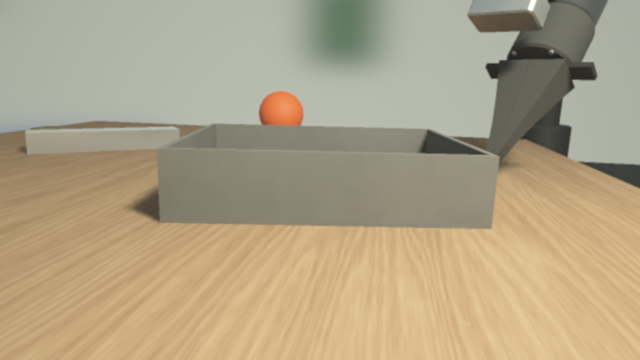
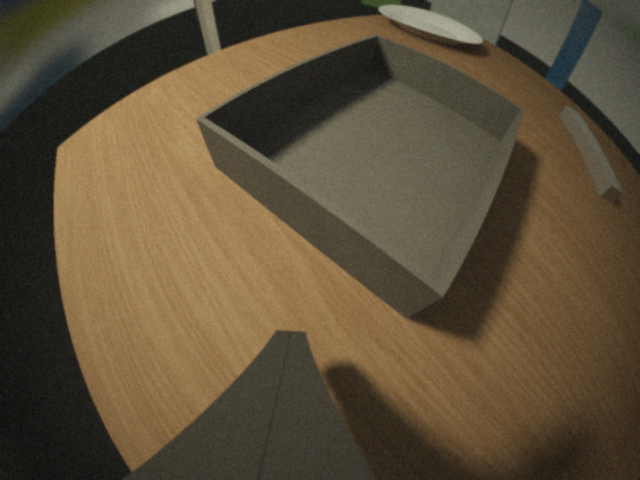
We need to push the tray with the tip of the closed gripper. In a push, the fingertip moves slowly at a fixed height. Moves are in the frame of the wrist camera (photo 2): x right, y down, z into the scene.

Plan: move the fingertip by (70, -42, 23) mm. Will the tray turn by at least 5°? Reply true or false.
true
